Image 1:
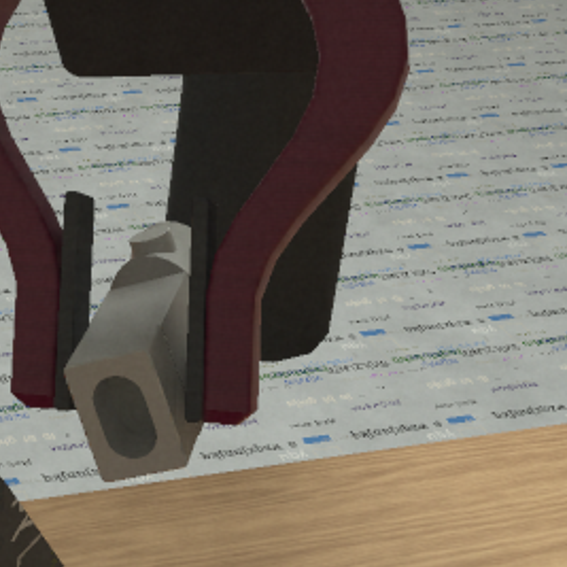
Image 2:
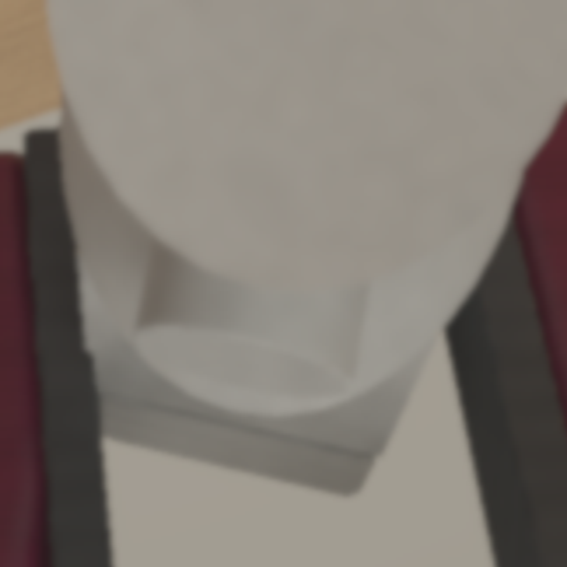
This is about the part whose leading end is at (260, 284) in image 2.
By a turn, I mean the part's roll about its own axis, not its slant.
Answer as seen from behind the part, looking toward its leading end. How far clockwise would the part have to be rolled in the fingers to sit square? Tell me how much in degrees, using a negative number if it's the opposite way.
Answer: -18

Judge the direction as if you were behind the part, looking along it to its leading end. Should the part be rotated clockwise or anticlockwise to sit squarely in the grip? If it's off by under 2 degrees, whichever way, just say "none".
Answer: Anticlockwise

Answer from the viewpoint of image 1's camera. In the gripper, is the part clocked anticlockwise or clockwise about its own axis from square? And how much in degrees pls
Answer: Anticlockwise, 18 degrees
